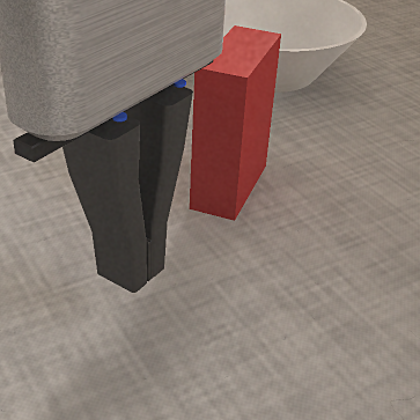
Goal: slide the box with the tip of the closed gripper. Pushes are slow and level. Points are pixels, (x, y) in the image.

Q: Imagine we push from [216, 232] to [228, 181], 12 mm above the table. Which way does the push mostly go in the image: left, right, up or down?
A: up

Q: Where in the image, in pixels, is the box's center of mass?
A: [234, 122]

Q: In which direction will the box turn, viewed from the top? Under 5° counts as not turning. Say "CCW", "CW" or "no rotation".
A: no rotation
